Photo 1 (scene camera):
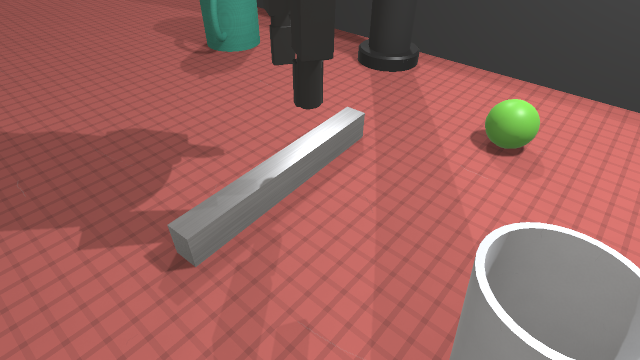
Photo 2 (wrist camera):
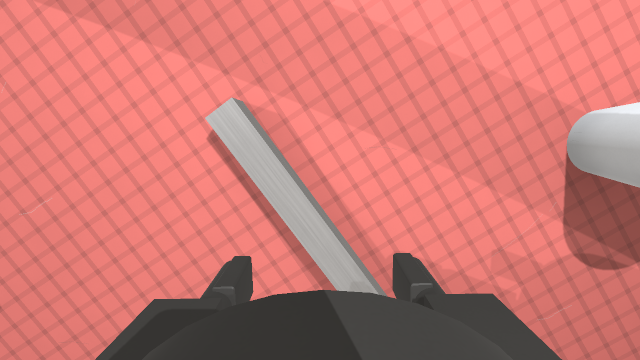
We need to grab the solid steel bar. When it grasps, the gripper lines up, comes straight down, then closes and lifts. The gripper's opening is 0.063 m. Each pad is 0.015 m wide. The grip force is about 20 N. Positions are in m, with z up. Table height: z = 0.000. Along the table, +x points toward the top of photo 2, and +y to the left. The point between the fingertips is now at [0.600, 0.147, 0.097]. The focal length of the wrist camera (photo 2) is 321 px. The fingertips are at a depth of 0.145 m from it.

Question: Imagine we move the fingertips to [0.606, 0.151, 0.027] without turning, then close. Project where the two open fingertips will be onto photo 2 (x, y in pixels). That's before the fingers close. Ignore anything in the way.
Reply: [267, 218] and [362, 216]

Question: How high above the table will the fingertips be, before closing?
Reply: 0.027 m

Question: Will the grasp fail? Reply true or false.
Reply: true
